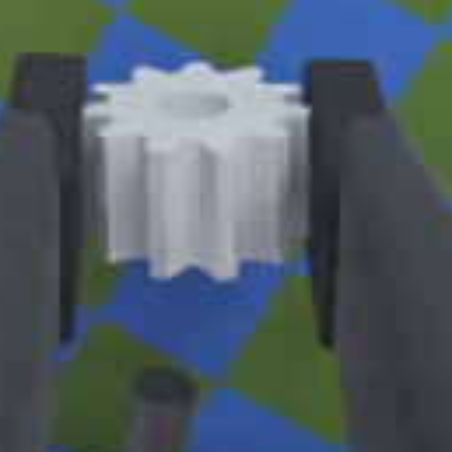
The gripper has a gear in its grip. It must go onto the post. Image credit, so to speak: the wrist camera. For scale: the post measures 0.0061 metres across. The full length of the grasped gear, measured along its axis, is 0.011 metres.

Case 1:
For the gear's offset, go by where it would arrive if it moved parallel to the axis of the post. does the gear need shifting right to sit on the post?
no
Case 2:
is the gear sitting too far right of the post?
yes
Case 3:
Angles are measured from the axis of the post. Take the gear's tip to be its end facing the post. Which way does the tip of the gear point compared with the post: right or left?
Right
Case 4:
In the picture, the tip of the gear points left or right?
right
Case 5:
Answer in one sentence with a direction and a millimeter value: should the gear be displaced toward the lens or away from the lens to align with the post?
It should be displaced 3.7 mm toward the lens.
